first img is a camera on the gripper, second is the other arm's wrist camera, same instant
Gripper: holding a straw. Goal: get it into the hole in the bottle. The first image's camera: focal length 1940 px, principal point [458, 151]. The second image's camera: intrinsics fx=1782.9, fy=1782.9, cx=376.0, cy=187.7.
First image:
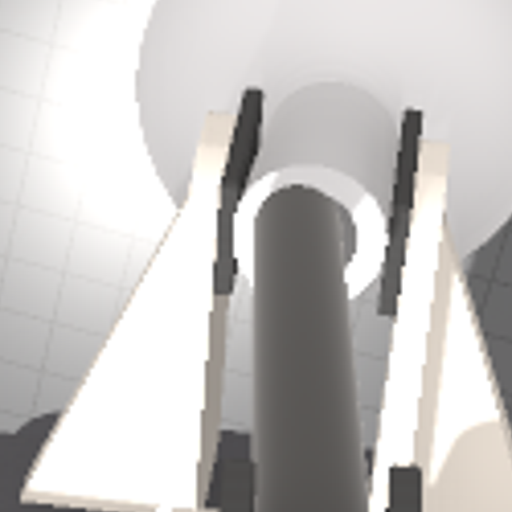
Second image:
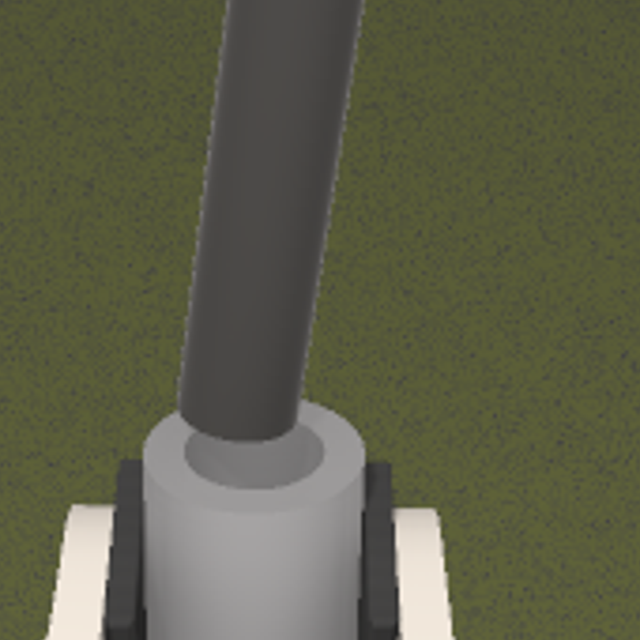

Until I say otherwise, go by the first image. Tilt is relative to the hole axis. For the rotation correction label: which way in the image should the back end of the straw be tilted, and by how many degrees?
Left, 7°
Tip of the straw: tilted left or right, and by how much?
Left by 7°
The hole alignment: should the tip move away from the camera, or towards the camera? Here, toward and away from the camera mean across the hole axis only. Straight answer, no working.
away
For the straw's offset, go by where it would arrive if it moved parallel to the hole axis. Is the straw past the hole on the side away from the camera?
No
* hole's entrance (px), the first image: [309, 237]
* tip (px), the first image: [297, 225]
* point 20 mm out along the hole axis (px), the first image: [291, 312]
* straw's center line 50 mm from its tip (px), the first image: [308, 457]
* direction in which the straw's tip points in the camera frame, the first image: [-0.10, -0.34, 0.94]
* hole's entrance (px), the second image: [254, 450]
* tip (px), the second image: [237, 408]
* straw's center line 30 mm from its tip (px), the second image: [291, 32]
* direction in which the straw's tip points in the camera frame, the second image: [-0.15, 0.90, 0.41]
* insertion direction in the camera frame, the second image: [-0.04, 0.91, 0.41]
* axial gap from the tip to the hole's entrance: 2 mm
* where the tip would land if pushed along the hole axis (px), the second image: [237, 435]
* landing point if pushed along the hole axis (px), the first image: [299, 217]
